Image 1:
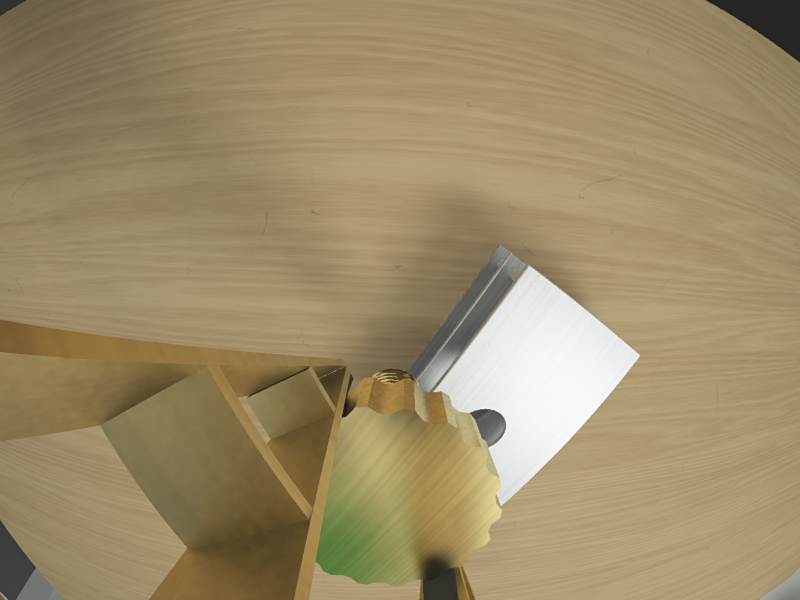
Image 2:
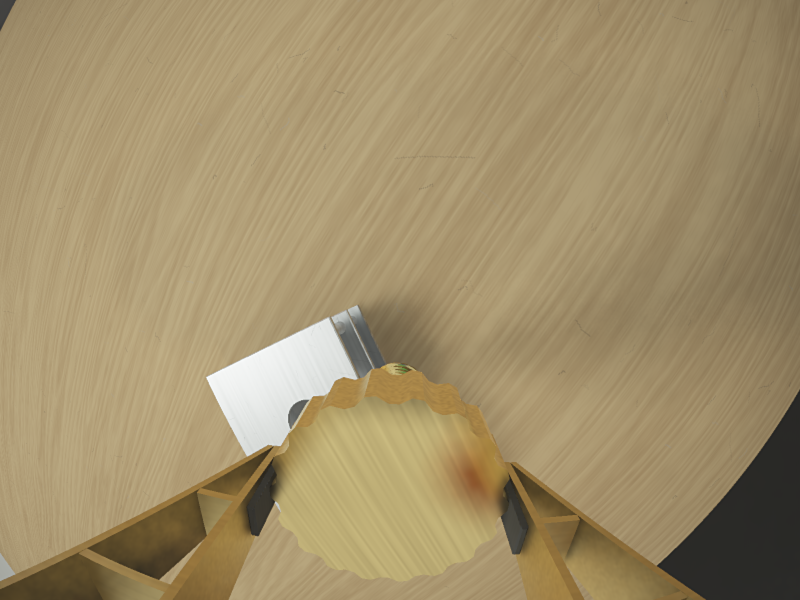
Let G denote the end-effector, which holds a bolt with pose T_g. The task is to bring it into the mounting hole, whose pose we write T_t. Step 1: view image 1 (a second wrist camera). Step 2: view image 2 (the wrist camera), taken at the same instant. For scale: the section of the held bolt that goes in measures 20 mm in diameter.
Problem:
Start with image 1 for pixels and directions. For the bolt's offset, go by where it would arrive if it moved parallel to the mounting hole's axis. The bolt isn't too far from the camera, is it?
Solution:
No, it isn't.

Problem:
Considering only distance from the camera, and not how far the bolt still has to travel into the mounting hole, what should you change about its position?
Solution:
Move it farther from the camera

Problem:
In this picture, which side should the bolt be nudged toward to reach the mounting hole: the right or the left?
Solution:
It should be nudged toward the right.

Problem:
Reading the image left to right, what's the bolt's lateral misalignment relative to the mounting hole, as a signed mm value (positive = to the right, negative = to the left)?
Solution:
-28.4 mm

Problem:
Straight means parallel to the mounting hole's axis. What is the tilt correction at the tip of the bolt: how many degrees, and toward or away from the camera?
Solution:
10° toward the camera
